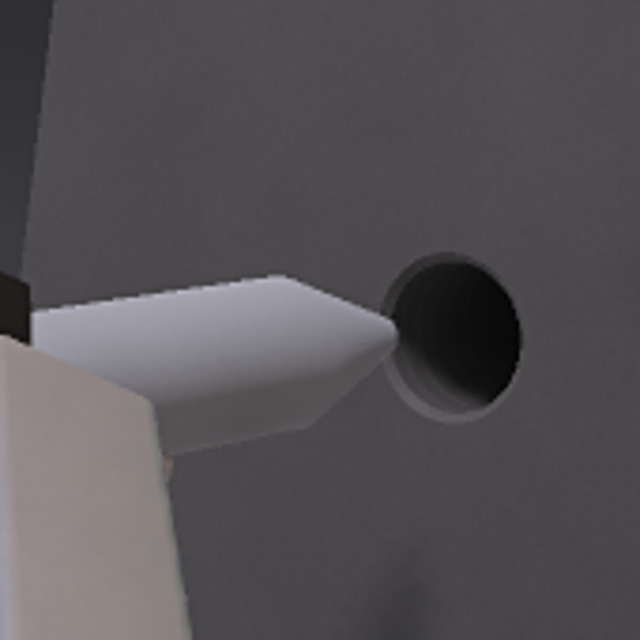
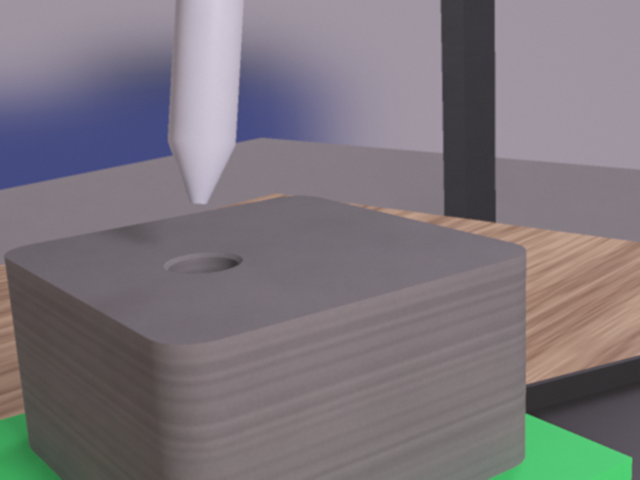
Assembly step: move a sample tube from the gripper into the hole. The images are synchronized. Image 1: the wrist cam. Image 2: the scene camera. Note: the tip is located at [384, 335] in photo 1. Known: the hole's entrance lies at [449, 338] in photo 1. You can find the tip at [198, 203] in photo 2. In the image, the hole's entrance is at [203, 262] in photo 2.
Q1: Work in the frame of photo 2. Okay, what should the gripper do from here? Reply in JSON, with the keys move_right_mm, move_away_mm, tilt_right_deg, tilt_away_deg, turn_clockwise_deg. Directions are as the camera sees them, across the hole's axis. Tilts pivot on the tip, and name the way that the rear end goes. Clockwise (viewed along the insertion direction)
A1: {"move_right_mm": 0.1, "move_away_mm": 2.0, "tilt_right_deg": -8, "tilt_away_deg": -10, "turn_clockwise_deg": 0}
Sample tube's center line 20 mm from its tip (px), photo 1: [230, 362]
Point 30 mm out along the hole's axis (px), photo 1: [280, 366]
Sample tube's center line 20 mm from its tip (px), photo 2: [203, 112]
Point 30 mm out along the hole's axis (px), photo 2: [192, 131]
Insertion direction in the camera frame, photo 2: [0.05, 0.97, 0.24]
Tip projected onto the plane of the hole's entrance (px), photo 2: [203, 265]
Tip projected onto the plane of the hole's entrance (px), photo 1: [460, 324]
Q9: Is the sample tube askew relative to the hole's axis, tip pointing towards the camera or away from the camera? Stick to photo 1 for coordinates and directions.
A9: Towards
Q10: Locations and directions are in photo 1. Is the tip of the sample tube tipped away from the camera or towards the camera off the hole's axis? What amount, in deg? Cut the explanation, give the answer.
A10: 13° towards
